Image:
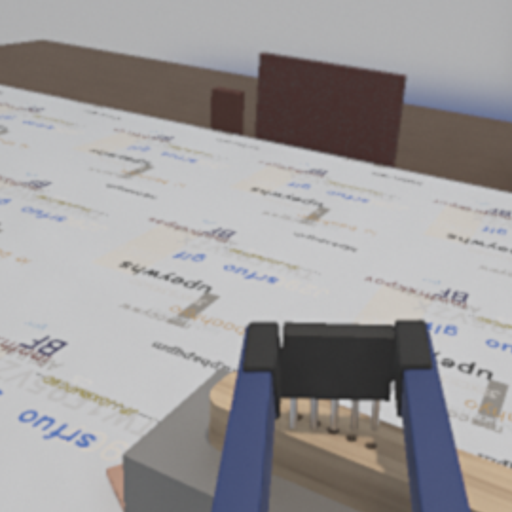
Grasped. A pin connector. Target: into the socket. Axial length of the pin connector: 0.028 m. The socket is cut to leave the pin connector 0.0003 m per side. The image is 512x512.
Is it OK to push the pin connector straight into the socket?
Not yet. Swing the pin connector's top 3° to the right, pivoting on its bottom. Twist it 26° clockwise, as seen from its top. Then slide it straight in.

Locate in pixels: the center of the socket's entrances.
(333, 430)

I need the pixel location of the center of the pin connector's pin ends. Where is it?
(333, 427)

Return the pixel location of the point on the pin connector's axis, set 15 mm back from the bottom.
(336, 376)

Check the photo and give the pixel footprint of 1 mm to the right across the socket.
4.0

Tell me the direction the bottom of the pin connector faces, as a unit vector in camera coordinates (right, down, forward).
[-0.03, 0.93, 0.35]

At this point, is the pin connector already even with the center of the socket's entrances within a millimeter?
yes

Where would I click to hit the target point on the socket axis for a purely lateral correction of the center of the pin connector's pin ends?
(333, 428)

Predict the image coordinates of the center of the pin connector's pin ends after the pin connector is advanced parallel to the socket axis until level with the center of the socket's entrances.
(333, 429)

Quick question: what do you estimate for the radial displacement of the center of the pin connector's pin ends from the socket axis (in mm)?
0.3
